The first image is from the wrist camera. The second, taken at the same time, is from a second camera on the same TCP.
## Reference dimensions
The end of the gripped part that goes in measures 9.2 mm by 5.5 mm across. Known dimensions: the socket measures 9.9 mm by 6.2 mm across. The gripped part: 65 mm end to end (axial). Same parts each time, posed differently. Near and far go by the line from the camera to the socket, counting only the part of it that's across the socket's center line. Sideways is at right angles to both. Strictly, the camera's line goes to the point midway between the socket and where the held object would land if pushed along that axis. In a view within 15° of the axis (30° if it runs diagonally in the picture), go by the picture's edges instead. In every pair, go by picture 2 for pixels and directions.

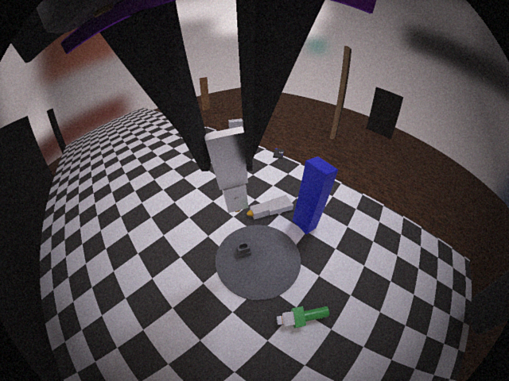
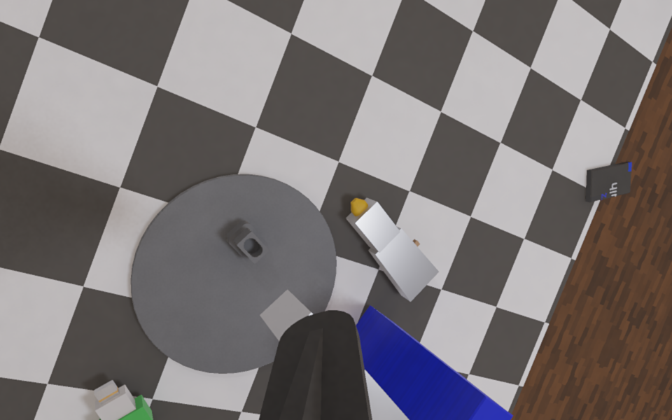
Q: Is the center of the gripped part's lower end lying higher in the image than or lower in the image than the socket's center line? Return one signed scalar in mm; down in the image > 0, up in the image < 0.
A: +1.8

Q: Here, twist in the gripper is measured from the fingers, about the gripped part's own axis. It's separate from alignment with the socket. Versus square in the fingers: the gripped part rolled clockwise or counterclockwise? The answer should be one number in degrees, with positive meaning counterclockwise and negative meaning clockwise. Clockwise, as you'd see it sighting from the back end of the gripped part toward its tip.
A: +18

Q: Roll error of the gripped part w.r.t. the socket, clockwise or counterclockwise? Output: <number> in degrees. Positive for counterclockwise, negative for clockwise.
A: -2

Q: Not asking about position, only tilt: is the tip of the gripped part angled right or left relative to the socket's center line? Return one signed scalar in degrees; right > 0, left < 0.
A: +1
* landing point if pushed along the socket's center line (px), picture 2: (234, 253)

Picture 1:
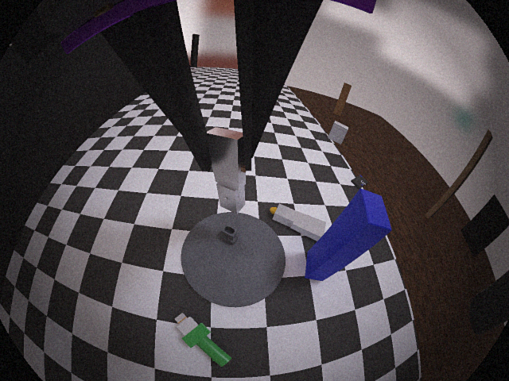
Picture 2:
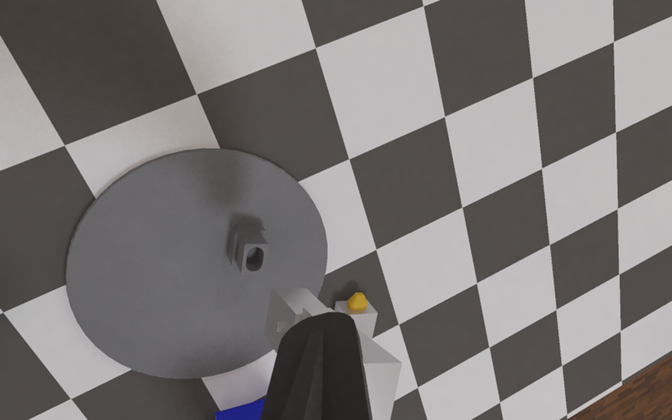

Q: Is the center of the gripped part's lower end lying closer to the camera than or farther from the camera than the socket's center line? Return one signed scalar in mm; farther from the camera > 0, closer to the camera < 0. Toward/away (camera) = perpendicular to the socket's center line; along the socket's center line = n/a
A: +2.0

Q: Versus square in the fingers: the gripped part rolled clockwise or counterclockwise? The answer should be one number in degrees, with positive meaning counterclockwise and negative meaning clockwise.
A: -30

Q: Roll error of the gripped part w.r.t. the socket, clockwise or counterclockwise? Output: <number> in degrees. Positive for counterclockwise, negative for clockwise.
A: -5

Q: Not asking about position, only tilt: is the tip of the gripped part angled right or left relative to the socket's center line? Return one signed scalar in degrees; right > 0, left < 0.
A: -6
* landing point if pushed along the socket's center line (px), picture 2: (257, 263)

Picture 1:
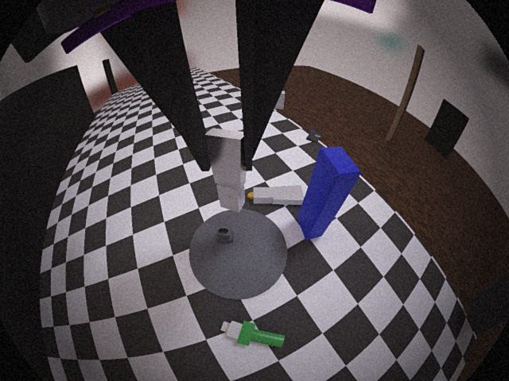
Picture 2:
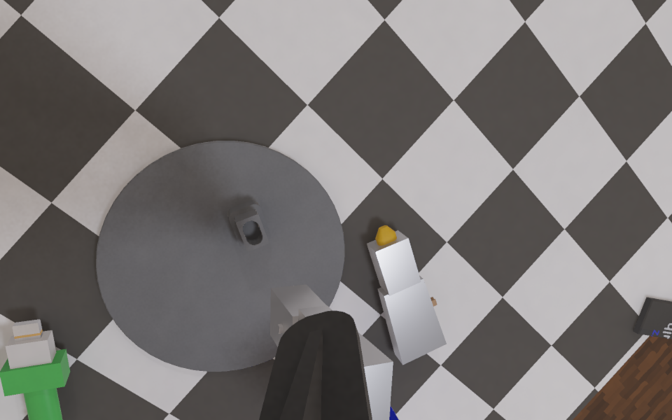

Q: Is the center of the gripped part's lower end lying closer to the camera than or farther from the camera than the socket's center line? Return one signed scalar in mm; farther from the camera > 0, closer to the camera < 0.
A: +13.5

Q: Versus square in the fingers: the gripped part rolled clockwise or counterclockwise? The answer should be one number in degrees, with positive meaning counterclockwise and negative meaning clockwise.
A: -21

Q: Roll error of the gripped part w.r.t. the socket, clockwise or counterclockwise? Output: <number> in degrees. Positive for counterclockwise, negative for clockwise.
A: -21

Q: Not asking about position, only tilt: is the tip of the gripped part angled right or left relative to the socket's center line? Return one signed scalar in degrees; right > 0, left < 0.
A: -7
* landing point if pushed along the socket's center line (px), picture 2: (265, 263)

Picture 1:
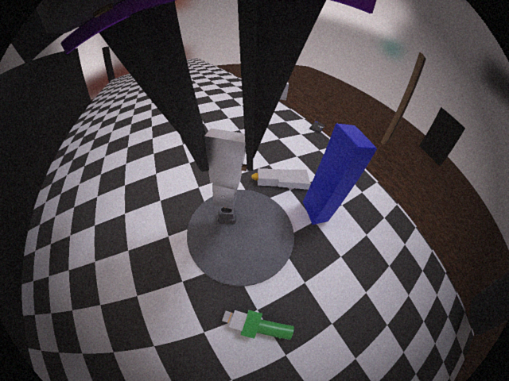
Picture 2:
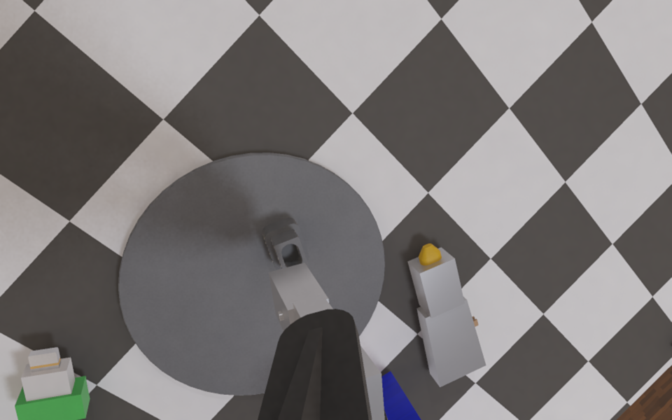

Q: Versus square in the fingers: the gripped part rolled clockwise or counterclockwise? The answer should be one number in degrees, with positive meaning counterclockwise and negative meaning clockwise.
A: -10

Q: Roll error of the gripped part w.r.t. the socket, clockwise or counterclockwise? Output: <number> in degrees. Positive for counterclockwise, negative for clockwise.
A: -10

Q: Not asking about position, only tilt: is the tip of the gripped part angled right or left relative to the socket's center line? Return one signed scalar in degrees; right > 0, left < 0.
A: -3
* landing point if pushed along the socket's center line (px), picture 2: (277, 262)

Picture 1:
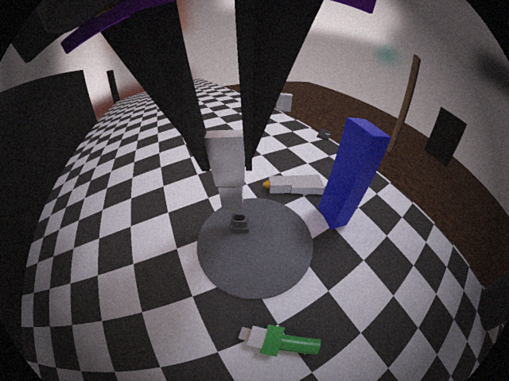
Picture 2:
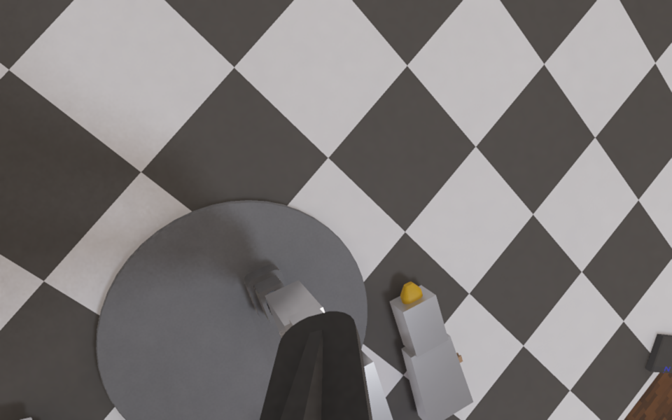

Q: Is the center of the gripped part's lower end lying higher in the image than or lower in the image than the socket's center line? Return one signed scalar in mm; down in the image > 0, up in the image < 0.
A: -4.3

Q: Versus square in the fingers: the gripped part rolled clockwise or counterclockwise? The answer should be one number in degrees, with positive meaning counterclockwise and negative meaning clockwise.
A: 0

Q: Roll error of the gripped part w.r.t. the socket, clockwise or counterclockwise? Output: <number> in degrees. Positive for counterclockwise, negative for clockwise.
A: 0

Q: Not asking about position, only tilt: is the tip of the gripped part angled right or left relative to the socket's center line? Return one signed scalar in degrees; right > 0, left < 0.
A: 0
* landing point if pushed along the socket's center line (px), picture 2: (277, 291)

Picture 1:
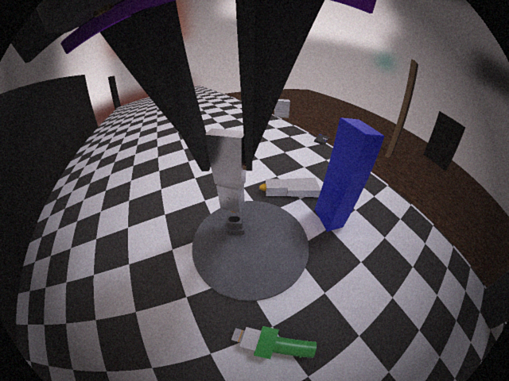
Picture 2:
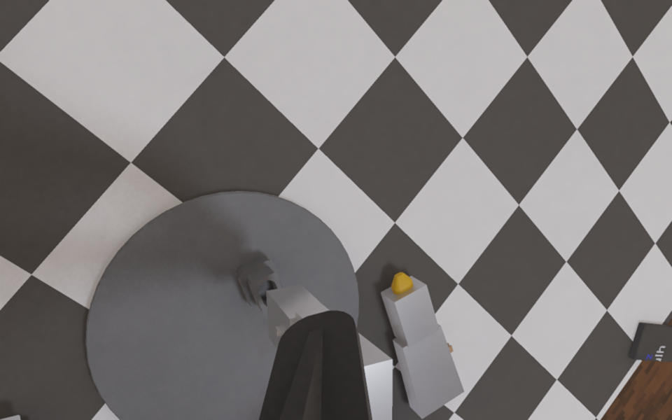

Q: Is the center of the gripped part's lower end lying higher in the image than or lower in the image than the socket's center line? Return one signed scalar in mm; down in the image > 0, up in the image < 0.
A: -0.1

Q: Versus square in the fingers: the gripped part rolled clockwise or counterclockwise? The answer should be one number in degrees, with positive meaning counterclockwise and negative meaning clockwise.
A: -17

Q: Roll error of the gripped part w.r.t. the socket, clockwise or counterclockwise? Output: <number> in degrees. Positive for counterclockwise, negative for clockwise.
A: -17

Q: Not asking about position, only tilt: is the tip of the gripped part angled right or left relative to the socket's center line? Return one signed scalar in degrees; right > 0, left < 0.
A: 0
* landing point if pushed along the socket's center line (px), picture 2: (270, 293)
